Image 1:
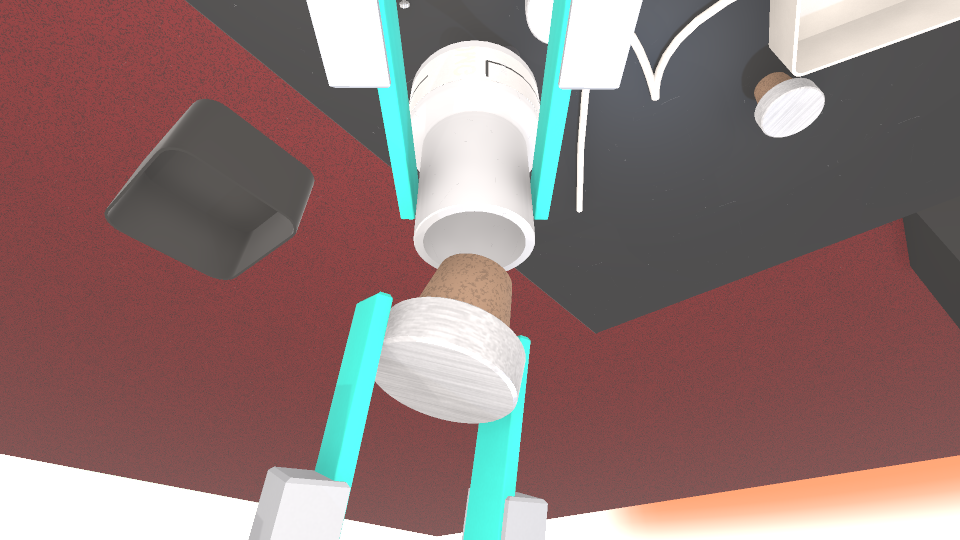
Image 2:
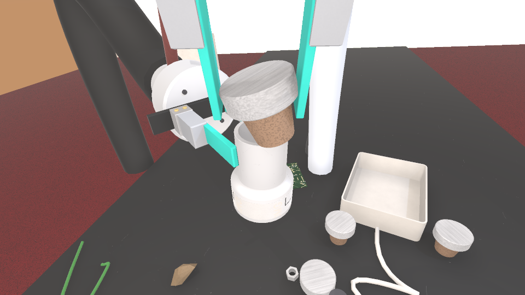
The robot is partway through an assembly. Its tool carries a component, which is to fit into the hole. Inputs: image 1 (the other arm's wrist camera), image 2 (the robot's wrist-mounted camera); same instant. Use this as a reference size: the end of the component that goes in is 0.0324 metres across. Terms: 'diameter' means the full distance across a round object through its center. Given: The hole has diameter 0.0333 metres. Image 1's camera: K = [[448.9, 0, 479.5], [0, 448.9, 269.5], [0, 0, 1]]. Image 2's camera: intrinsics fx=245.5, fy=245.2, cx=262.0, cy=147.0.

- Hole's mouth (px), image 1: (474, 244)
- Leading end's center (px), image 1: (474, 281)
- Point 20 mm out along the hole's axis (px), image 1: (474, 298)
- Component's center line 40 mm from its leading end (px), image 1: (441, 380)
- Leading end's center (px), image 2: (274, 134)
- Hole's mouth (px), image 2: (261, 129)
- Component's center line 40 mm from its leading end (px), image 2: (255, 80)
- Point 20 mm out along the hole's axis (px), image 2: (260, 104)
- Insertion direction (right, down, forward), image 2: [0.01, 0.80, 0.60]
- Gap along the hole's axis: 4.1 mm
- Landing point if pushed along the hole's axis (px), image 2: (274, 139)
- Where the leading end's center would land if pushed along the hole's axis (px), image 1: (474, 271)
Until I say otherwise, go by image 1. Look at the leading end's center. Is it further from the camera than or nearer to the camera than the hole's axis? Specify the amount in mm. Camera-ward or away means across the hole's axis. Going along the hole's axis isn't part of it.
Further, 15.7 mm
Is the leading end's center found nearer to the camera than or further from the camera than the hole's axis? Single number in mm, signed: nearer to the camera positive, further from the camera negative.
-15.7
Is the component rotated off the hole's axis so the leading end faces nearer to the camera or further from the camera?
Further
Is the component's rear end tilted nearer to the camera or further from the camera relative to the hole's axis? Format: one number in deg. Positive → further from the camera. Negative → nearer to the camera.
-10
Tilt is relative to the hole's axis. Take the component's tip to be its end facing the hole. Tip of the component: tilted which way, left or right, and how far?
14° to the right
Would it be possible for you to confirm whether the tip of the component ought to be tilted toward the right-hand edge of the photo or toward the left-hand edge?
It ought to be tilted toward the left-hand edge.
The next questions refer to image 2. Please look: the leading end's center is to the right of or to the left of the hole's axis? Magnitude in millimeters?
Right, 9.5 mm
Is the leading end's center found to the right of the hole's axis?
Yes
